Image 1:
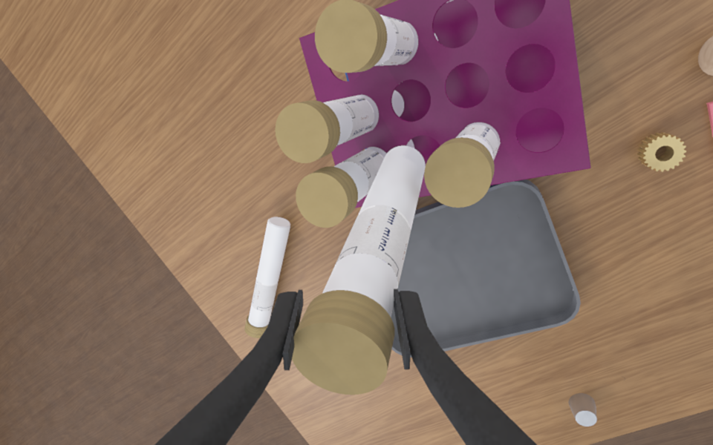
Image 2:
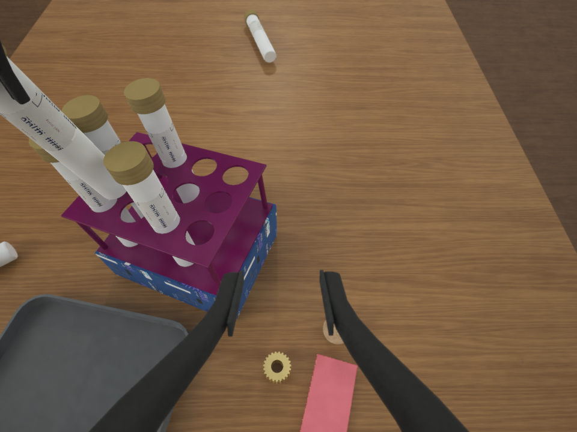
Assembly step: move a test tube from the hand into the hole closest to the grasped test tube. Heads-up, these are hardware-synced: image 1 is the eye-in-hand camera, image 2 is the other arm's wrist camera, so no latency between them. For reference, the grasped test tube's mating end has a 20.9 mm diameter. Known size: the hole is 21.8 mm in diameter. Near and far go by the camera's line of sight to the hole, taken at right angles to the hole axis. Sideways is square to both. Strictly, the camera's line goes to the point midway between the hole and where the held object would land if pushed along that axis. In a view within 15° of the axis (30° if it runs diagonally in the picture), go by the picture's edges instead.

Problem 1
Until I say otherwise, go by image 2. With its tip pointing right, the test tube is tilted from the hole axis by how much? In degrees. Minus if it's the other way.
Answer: 8

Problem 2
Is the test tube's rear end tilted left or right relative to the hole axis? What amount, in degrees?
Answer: 8° left

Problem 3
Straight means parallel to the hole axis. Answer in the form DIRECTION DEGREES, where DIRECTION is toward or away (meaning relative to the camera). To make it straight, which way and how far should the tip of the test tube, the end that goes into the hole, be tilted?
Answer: toward 10

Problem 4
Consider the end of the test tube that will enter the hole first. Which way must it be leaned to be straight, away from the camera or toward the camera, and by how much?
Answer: Toward the camera, 10°

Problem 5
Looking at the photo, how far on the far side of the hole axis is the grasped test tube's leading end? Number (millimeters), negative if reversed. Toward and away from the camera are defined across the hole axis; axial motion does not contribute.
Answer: 3
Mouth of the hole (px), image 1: (422, 155)
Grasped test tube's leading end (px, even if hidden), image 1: (404, 165)
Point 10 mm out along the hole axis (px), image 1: (418, 159)
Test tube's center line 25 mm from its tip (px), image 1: (396, 186)
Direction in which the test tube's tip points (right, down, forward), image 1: [0.22, -0.50, 0.84]
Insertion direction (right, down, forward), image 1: [0.36, -0.33, 0.87]
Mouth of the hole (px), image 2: (133, 211)
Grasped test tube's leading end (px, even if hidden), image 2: (115, 186)
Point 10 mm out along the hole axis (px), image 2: (128, 203)
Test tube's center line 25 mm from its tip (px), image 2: (95, 169)
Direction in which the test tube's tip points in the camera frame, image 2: [0.05, 0.38, 0.92]
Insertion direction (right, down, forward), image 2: [0.06, 0.57, 0.82]
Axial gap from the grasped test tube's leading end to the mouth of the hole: 27 mm
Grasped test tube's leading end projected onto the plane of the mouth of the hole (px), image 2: (131, 208)
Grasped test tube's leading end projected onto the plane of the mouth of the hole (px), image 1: (417, 154)
